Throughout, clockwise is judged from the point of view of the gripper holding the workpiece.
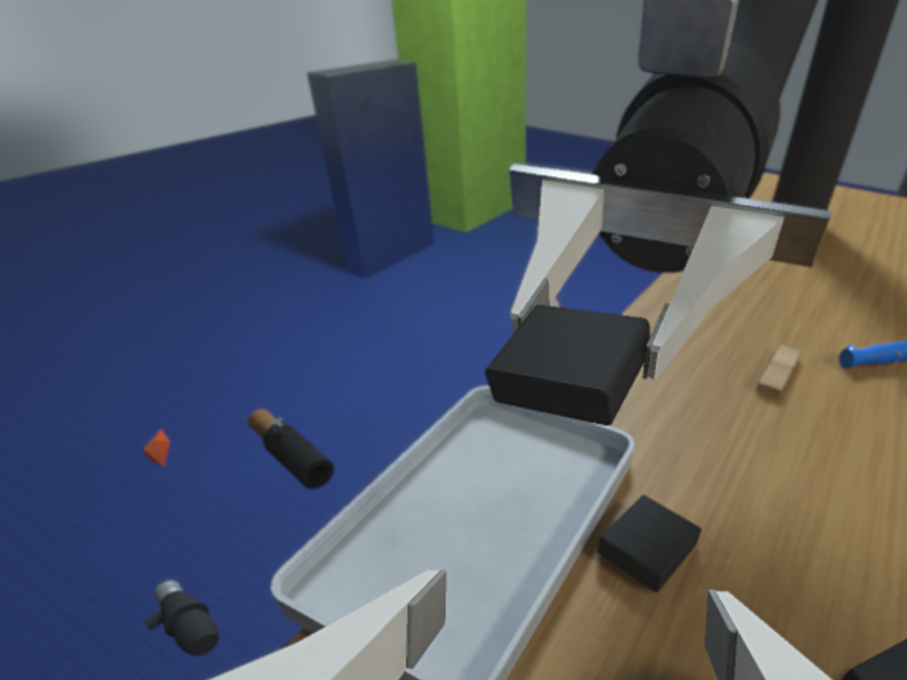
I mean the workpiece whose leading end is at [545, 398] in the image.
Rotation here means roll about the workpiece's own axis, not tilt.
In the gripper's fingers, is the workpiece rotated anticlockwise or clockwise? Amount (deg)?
8° clockwise
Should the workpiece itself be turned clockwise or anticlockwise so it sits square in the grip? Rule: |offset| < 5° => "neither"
Anticlockwise
